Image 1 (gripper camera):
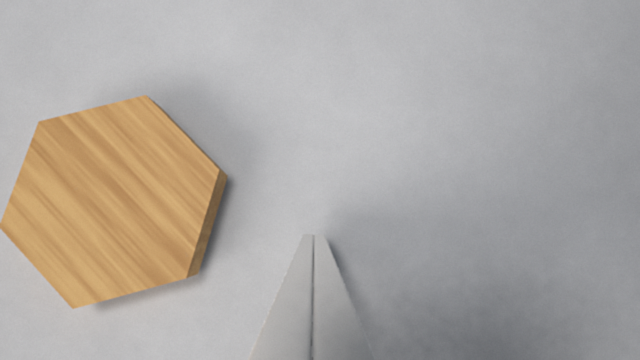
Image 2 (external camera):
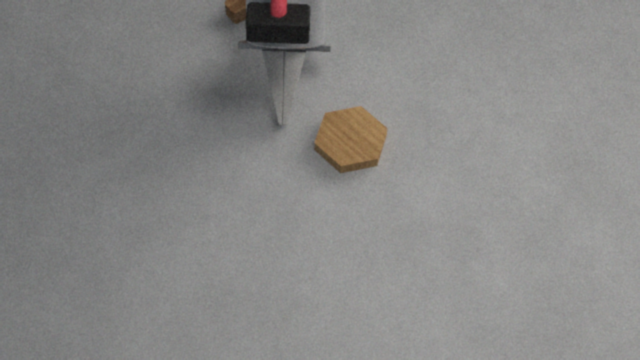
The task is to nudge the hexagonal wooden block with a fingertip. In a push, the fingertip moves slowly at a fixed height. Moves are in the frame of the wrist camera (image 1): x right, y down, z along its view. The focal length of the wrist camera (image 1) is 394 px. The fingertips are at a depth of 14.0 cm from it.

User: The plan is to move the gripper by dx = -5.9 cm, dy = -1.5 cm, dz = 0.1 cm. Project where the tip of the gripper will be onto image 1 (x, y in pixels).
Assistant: (147, 207)

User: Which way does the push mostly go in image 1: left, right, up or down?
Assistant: left

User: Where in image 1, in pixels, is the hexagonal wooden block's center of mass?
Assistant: (120, 199)

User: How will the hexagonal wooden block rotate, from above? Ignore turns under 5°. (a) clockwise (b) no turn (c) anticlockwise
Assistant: b

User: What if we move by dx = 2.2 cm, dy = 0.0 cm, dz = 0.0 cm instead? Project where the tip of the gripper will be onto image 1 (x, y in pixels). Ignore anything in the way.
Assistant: (376, 250)

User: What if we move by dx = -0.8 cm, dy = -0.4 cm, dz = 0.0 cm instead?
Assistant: (291, 239)

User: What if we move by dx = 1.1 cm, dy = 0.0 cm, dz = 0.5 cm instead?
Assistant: (344, 248)

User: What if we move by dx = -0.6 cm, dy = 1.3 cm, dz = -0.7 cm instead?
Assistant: (296, 294)
